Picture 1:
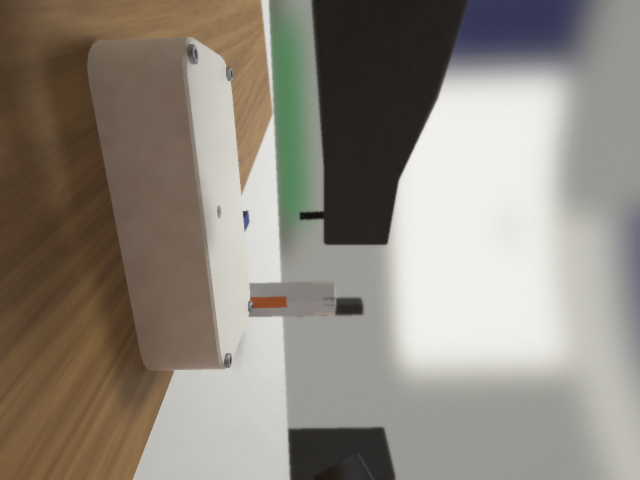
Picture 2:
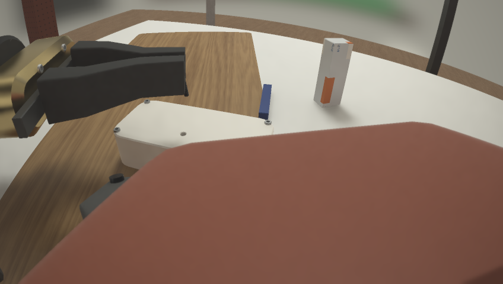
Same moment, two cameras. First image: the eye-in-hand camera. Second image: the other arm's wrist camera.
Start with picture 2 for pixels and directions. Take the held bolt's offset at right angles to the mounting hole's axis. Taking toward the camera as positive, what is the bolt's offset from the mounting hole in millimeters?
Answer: -1.7 mm
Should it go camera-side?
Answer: Yes.
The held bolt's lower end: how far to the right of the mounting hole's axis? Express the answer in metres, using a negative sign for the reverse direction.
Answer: 0.0043
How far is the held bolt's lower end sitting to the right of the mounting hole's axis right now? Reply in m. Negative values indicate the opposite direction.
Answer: 0.0043
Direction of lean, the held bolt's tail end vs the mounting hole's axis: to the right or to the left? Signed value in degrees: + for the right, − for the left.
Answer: -8
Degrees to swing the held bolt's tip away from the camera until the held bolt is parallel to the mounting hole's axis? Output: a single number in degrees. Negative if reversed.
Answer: -8
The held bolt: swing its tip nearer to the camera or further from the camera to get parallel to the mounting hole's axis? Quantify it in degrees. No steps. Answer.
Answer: 8 degrees nearer
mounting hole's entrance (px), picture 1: [219, 211]
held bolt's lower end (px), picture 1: [300, 216]
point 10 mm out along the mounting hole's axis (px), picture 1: [248, 211]
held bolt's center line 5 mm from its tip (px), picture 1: [314, 215]
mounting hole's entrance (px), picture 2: [183, 133]
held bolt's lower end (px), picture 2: [186, 95]
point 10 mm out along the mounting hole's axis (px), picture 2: [181, 121]
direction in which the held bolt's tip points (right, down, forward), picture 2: [0.05, 0.69, 0.72]
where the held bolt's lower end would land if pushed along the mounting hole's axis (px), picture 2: [189, 131]
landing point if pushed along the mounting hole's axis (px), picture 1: [222, 218]
